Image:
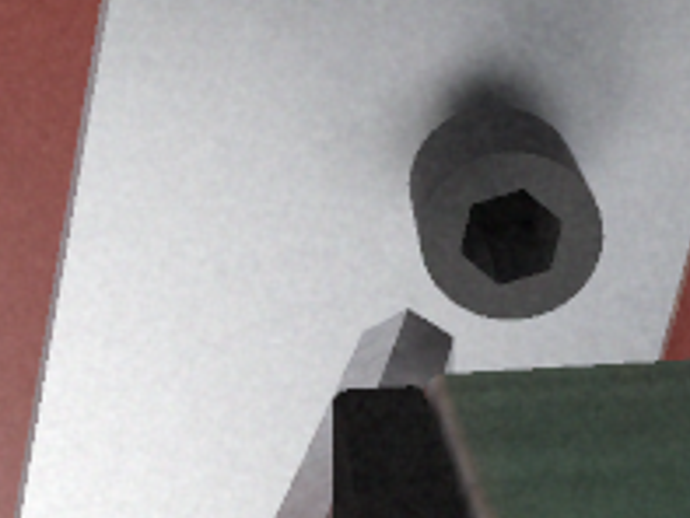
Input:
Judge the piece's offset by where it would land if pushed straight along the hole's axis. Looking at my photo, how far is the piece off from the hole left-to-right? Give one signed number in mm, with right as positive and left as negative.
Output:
-6.9 mm
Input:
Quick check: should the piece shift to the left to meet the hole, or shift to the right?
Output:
It should shift to the right.
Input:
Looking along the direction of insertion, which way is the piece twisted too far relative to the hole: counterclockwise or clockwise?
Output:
counterclockwise
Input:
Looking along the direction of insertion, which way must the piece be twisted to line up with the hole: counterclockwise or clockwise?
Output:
clockwise
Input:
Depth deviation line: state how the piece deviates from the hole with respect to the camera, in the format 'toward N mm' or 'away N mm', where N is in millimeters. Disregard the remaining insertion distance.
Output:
away 2.2 mm
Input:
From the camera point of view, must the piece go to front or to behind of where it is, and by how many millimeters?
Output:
To front, 2.2 mm
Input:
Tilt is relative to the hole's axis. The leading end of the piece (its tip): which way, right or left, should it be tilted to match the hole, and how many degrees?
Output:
Left, 7.5°
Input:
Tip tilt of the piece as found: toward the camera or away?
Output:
As found, the tip is tilted 13.7° away from the camera.
